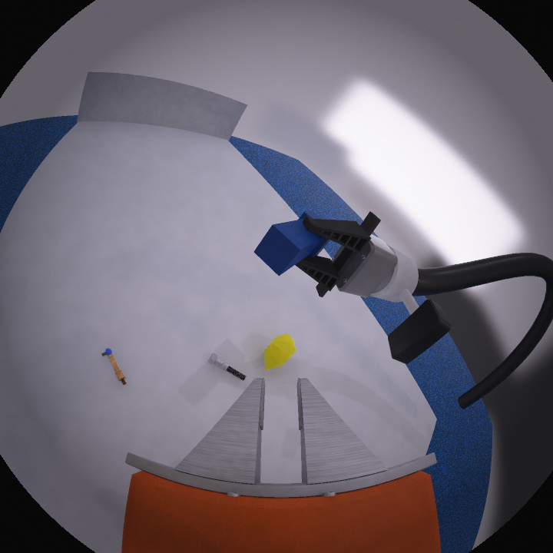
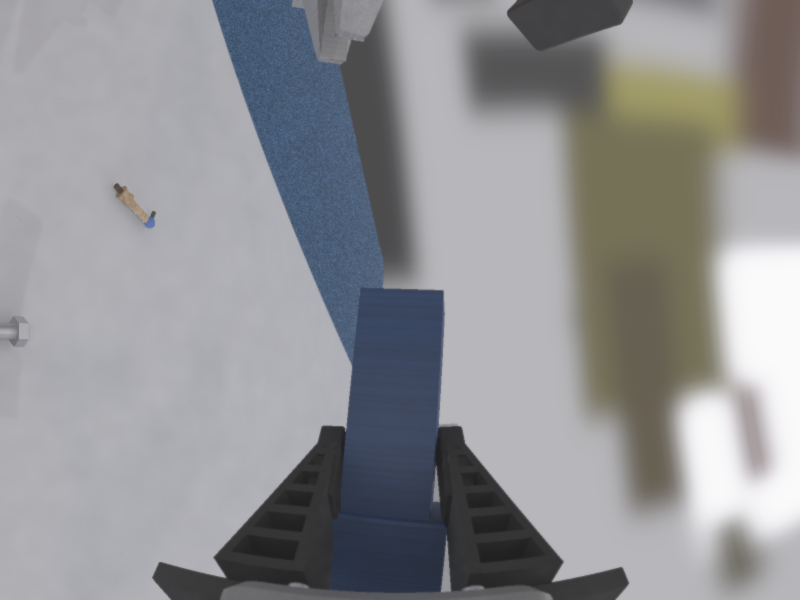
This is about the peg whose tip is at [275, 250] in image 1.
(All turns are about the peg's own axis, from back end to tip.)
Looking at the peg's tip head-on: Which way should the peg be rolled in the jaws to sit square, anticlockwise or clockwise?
Anticlockwise

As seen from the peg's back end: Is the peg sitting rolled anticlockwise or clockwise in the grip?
Anticlockwise

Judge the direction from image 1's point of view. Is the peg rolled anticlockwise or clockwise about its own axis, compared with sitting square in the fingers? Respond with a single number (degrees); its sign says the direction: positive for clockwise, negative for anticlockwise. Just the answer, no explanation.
7

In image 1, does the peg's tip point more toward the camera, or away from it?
Toward
